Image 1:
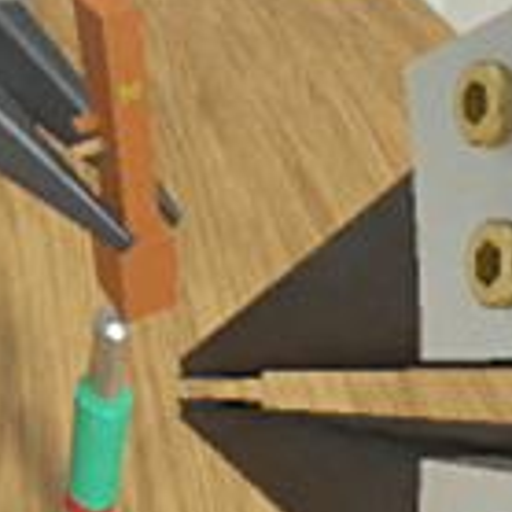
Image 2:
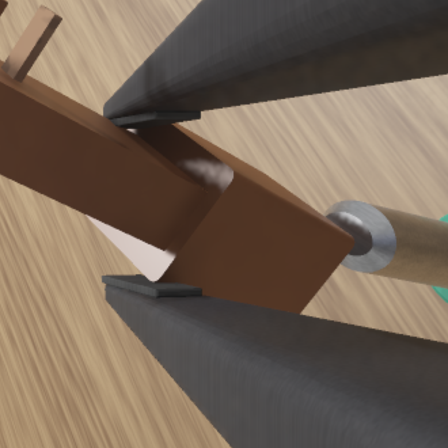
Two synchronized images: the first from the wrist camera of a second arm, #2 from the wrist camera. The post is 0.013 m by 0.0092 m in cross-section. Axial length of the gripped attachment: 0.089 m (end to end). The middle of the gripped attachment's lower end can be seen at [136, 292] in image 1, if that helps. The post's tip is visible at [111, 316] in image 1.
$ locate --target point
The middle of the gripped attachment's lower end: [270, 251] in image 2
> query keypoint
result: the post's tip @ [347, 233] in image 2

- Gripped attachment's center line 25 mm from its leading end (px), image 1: [130, 222]
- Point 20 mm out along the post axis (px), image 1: [118, 259]
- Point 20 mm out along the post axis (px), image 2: [243, 211]
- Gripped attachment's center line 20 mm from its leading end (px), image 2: [175, 203]
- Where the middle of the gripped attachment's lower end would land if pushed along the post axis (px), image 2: [314, 260]
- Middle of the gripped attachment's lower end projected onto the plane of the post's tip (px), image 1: [133, 316]
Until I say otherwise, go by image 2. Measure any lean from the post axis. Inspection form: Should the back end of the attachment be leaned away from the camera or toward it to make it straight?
The back end should be leaned 3° away from the camera.
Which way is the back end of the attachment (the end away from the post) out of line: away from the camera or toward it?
Toward it
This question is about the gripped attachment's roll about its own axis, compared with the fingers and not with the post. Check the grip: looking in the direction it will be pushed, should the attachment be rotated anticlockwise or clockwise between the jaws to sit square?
It should be rotated anticlockwise between the jaws.
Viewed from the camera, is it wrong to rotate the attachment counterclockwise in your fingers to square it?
No
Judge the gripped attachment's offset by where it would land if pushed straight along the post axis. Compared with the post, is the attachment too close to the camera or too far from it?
Too far
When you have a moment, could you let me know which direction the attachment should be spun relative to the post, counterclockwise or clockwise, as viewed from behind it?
Counterclockwise
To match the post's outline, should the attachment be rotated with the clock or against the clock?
against
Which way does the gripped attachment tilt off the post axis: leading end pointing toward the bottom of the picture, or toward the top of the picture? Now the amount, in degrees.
11 degrees down
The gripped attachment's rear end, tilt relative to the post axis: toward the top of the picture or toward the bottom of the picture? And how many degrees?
11 degrees up
